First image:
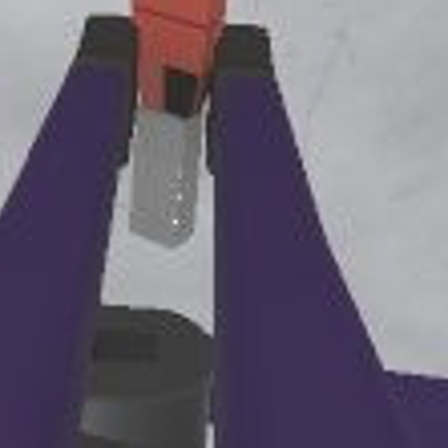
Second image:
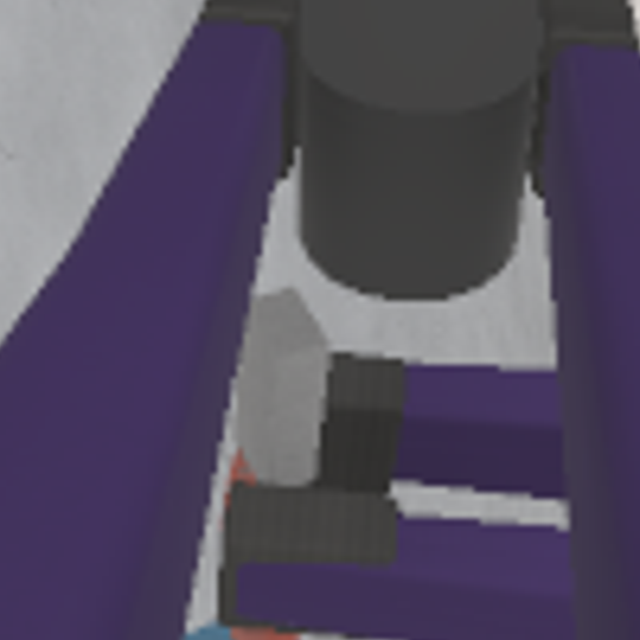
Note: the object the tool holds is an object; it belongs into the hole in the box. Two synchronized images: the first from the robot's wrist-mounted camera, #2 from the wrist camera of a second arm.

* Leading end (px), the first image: [161, 233]
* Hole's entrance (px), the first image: [124, 345]
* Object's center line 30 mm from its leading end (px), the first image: [176, 28]
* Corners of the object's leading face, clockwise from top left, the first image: [128, 232], [148, 217], [194, 235], [174, 251]
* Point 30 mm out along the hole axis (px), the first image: [129, 153]
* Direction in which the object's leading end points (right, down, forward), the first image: [-0.08, 0.91, 0.40]
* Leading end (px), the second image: [286, 321]
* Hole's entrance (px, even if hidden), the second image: [402, 197]
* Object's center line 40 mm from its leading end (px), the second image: [261, 585]
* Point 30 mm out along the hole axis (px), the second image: [389, 420]
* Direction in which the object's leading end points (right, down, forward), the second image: [0.13, -0.75, -0.65]
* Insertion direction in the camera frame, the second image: [0.06, -0.74, -0.67]
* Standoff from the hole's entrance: 11.7 mm
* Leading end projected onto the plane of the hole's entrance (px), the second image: [286, 226]
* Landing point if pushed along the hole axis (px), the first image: [158, 302]
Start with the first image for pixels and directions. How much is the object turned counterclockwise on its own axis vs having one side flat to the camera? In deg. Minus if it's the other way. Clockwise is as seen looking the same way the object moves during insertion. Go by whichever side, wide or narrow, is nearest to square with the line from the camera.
-31
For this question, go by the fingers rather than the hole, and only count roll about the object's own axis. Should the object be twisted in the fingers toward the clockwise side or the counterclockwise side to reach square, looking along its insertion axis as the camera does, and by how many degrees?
the counterclockwise side, 31 degrees
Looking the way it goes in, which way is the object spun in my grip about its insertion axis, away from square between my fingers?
Clockwise
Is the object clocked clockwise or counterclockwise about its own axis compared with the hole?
Clockwise
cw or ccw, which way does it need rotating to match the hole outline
ccw
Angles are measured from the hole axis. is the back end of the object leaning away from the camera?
yes
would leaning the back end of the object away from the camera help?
no
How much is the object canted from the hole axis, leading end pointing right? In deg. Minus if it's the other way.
-1
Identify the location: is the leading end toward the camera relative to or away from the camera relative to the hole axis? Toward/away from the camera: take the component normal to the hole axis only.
Away
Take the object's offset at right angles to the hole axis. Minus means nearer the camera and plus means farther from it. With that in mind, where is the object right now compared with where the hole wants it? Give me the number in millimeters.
+9.1 mm
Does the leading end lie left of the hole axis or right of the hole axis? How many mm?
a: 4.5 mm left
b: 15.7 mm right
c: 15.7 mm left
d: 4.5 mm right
d
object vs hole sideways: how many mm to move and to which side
4.5 mm, left
